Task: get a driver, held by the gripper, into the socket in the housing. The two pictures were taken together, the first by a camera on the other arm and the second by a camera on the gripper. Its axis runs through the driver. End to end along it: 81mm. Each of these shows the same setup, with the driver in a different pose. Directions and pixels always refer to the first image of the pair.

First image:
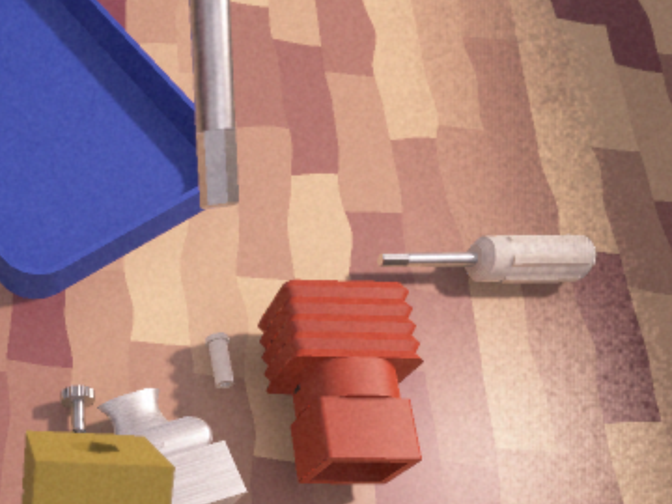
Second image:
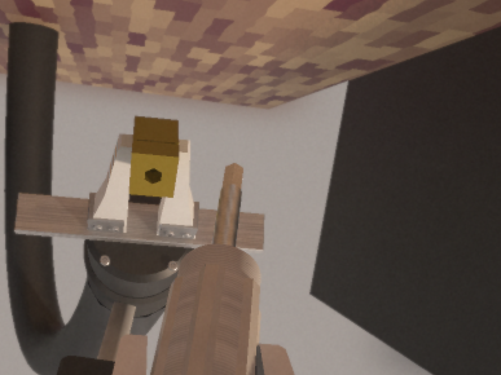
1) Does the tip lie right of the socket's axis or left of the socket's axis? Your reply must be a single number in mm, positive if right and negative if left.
13
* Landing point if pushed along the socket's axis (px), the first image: [196, 415]

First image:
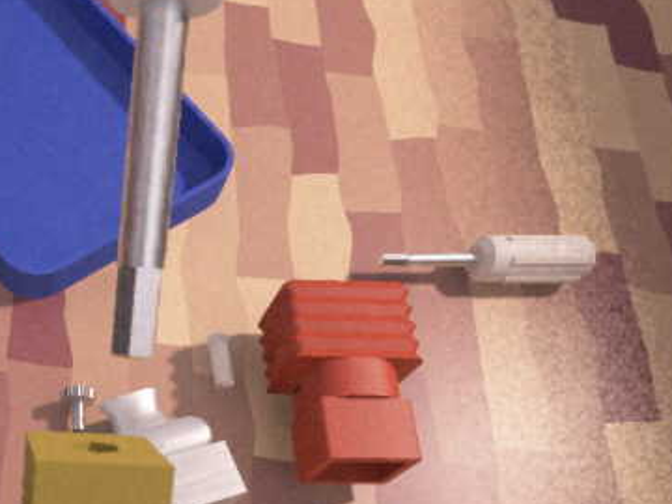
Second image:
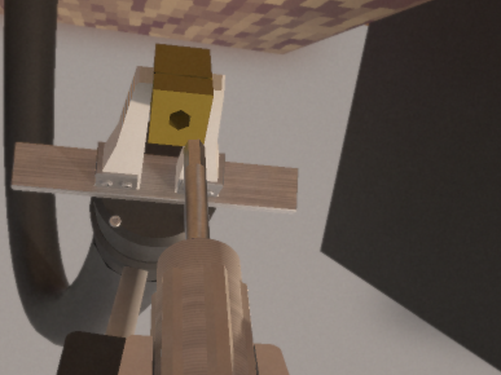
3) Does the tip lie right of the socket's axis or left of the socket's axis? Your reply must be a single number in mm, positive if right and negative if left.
3
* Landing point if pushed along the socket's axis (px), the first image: [124, 448]

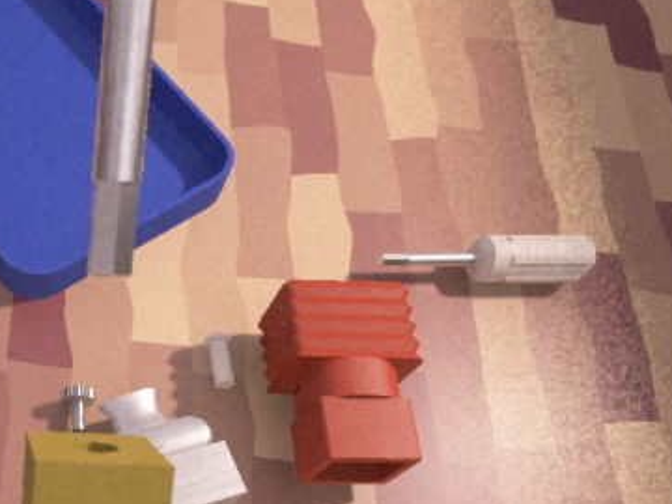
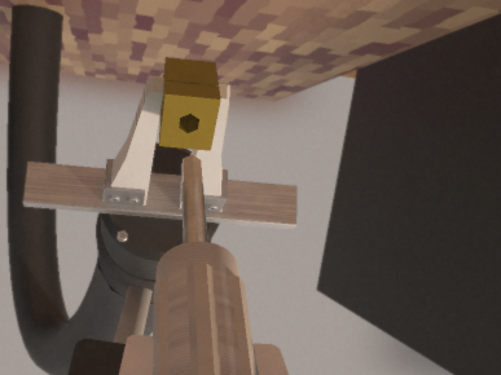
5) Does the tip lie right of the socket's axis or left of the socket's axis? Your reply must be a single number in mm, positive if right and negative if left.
0
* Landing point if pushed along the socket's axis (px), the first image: [94, 447]

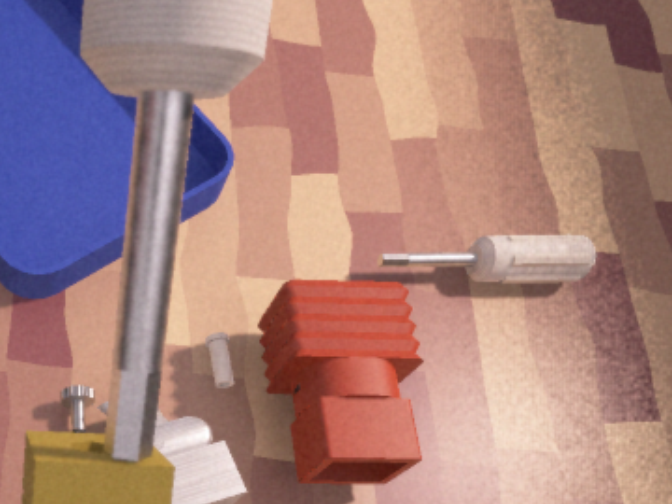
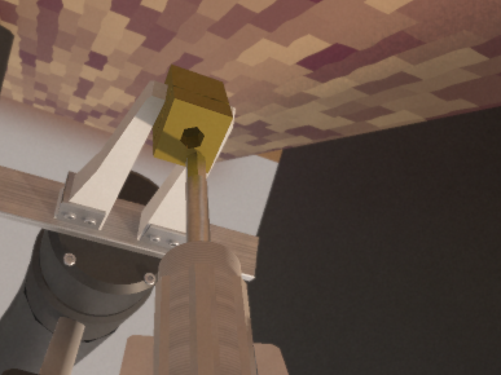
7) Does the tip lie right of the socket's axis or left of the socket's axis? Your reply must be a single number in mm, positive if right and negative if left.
4
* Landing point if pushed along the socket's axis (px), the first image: [127, 458]
